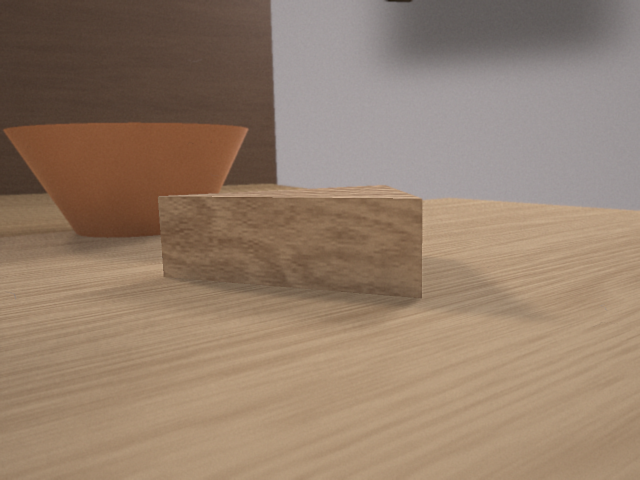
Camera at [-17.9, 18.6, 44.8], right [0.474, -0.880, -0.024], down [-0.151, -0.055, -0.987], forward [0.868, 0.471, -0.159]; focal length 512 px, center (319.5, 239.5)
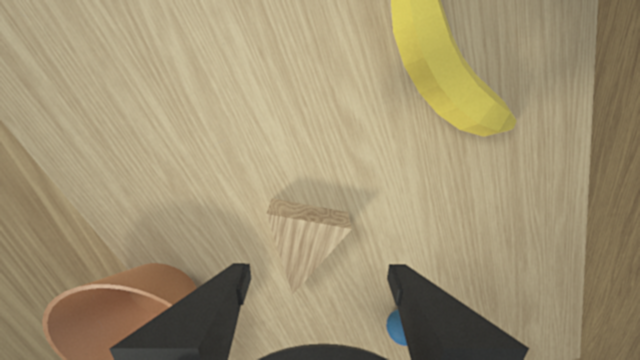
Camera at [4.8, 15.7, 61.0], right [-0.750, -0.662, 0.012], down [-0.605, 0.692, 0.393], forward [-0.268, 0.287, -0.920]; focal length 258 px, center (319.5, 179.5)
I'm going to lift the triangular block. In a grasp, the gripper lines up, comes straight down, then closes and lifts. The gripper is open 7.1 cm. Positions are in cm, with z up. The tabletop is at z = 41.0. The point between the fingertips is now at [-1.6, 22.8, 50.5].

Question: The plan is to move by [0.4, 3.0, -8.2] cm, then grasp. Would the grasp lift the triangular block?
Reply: No.

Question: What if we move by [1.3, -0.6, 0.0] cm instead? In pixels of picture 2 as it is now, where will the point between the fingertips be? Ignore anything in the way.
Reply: [308, 250]

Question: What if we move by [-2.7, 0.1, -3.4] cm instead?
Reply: [348, 256]

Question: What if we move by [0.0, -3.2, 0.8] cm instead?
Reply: [365, 242]

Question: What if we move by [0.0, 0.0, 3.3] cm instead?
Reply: [320, 328]

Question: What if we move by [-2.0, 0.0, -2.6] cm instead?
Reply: [342, 257]

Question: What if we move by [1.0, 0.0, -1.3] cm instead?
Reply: [306, 245]

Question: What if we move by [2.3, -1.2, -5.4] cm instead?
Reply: [304, 186]
